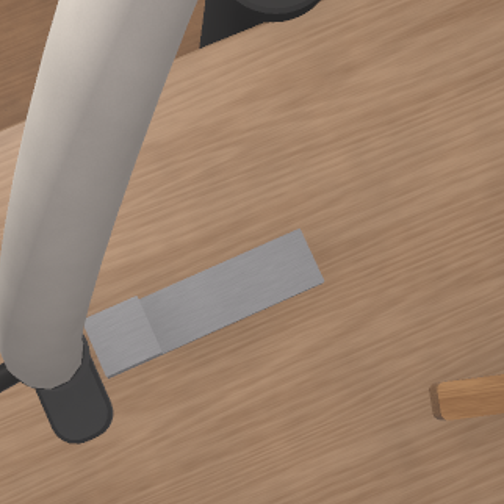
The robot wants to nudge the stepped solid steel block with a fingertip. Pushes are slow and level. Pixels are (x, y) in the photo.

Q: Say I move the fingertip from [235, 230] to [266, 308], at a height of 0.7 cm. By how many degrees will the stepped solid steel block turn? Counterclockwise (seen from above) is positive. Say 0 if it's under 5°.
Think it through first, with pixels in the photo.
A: In the photo, it goes mostly down.
The center of mass is at [175, 315].
The push's line passes right of the center of mass.
Pushing down, right of the center of mass, turns it clockwise.
Answer: -30
